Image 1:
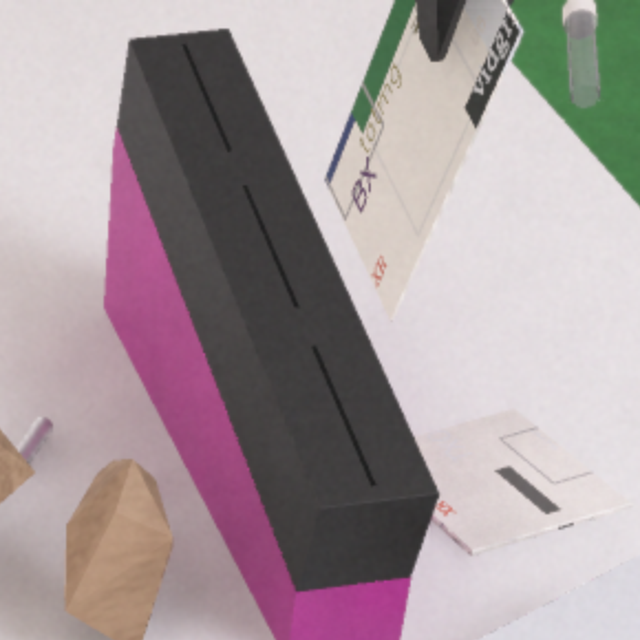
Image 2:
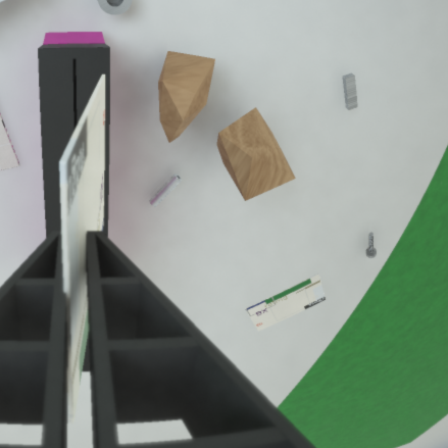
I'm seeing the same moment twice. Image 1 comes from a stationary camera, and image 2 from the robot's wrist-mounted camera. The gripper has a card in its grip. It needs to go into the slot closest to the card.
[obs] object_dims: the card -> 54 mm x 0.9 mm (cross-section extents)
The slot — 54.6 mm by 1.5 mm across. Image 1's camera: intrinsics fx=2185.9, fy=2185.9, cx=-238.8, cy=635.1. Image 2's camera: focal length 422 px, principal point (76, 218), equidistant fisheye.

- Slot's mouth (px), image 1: (342, 413)
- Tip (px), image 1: (357, 248)
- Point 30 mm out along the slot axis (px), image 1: (364, 336)
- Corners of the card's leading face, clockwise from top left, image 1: (325, 183), (328, 183), (391, 317), (387, 317)
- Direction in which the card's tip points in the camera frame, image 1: [-0.11, 0.63, 0.77]
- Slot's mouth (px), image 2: (75, 114)
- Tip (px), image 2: (103, 153)
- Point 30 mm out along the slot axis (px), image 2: (75, 130)
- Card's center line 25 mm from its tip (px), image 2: (97, 181)
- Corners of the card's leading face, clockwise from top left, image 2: (102, 78), (105, 78), (103, 221), (101, 220)
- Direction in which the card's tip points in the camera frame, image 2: [0.12, -0.45, 0.88]
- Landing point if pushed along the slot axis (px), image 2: (94, 113)
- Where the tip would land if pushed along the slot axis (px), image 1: (311, 419)
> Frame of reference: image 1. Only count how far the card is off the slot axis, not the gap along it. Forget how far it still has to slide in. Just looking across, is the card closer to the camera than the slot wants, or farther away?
closer
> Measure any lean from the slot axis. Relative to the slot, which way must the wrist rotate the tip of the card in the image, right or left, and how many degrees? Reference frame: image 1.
Right, 6 degrees
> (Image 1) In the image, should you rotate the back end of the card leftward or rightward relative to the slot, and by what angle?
Leftward, 6°
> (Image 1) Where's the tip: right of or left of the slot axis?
Left
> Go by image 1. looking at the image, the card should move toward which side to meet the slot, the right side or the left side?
the right side
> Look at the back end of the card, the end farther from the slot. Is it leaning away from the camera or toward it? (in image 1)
Away
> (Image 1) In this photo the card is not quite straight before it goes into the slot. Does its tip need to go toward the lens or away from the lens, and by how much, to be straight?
Away from the lens, 4°
